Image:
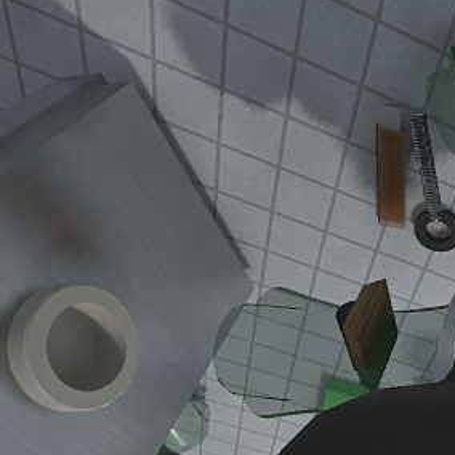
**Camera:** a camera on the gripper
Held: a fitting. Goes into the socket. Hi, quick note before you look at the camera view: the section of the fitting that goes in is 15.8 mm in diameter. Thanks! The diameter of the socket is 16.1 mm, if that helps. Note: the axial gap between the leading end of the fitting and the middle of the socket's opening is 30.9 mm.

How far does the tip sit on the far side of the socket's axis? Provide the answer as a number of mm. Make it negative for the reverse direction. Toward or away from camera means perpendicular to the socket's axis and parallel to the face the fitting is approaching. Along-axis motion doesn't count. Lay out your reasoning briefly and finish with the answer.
Tip at (241, 348), socket at (89, 347)
Gap along the axis ≈ 30.9 mm
Pushed straight in, it lands at (82, 356)
Its miss has a component of 7.7 px toward the camera
Scale that way ≈ 5.02 px/mm
Offset = 7.7 / 5.02 = 1.5 mm
Answer: -1.5
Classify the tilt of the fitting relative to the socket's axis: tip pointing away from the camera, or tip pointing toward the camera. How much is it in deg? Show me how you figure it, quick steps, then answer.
If it were straight, the fitting would be seen about 56° from end-on
It's seen about 58° from end-on
Its rear end leans 58 - 56 = 2° away from the camera, so its tip points toward the camera
Answer: Toward, 2 degrees
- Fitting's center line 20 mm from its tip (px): (353, 360)
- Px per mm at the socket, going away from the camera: 4.9
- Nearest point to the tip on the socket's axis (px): (246, 339)
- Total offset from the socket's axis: 2.2 mm
